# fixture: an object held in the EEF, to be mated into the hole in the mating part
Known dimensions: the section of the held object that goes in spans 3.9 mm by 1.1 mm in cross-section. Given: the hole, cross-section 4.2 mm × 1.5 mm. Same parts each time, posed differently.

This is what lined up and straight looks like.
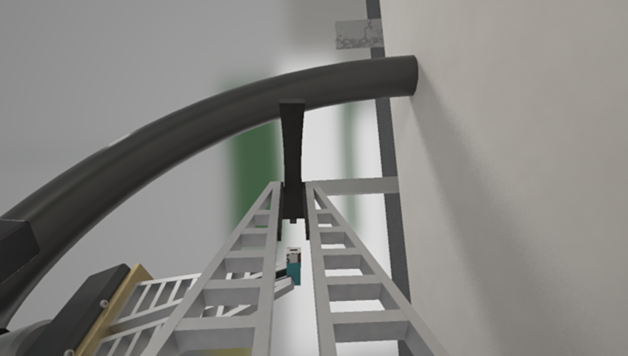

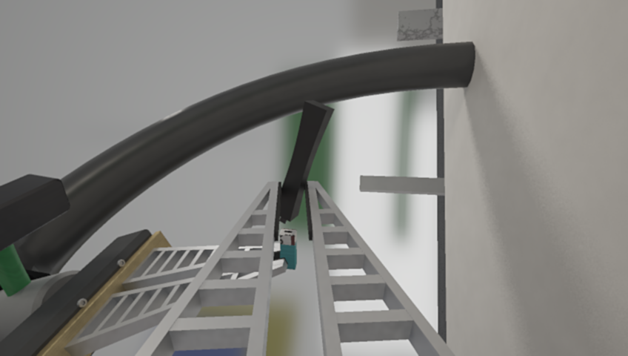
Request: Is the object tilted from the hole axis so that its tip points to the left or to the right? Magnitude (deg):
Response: left, 17°

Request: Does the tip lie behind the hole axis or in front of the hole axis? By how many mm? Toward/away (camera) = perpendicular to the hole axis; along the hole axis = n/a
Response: behind, 1.3 mm

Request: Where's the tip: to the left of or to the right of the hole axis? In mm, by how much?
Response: left, 2.8 mm

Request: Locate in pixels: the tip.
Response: (282, 222)

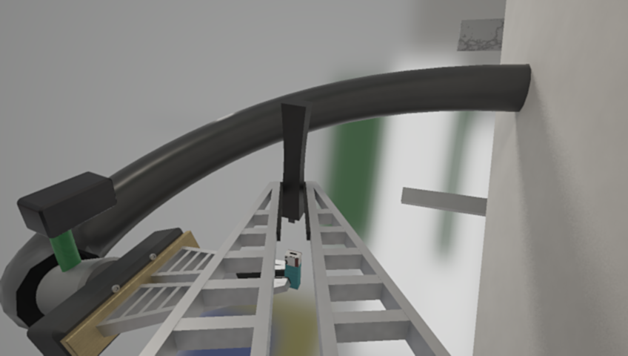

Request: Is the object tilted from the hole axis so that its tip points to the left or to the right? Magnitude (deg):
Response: left, 2°

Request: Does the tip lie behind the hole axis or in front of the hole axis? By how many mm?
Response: behind, 0.4 mm

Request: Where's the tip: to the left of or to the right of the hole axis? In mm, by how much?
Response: left, 1.2 mm

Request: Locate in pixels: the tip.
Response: (291, 222)

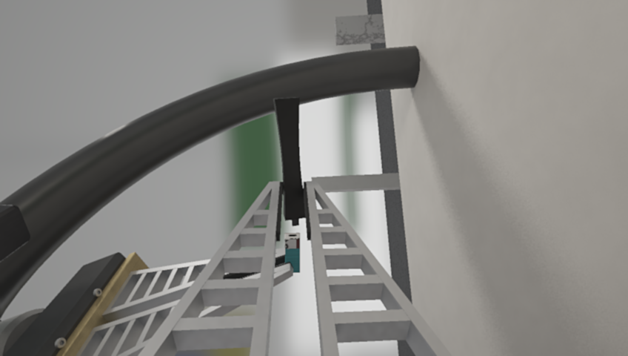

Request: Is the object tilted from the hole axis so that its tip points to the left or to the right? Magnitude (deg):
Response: right, 4°

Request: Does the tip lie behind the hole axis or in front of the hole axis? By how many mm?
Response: in front, 2.0 mm

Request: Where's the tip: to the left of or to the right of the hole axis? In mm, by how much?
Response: right, 1.7 mm

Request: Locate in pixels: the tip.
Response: (295, 225)

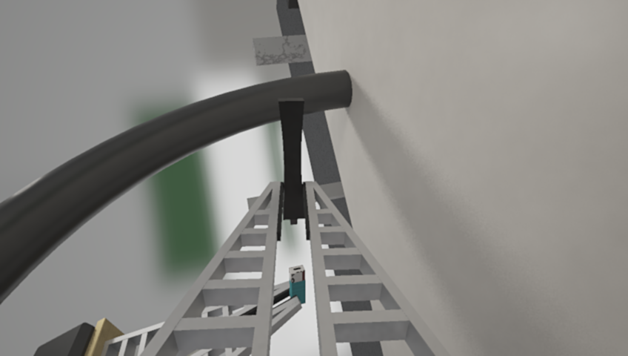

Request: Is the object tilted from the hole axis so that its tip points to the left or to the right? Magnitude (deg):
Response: 0°

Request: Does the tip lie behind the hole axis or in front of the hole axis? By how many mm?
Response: behind, 2.1 mm

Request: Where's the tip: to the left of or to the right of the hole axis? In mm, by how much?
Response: left, 1.2 mm

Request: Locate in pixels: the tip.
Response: (293, 224)

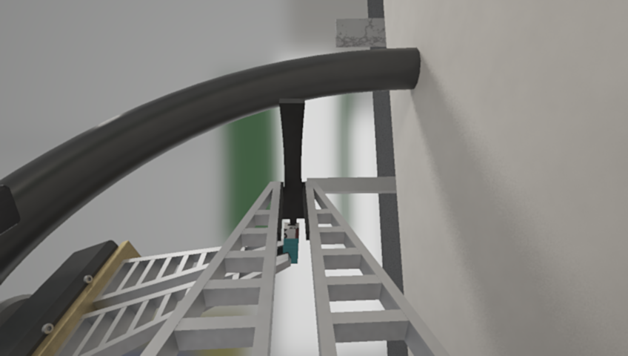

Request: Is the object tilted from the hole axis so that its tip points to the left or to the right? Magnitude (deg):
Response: right, 2°

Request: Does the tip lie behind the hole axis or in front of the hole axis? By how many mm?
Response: behind, 1.2 mm

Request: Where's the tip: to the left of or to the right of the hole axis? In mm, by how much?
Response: right, 0.8 mm

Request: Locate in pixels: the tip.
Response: (293, 223)

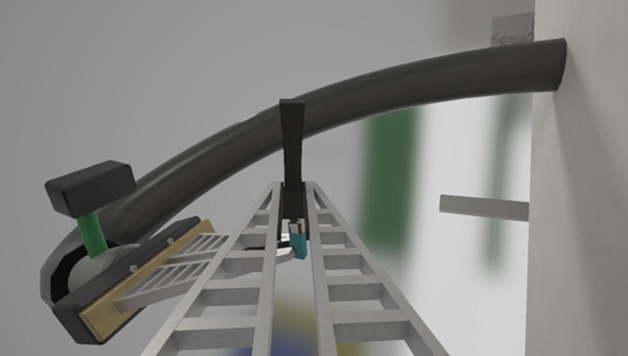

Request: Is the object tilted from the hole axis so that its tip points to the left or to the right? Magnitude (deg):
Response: left, 4°

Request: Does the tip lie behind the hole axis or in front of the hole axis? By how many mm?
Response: in front, 3.4 mm

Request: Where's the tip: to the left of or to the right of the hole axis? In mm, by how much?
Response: left, 1.7 mm

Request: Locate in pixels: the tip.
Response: (293, 223)
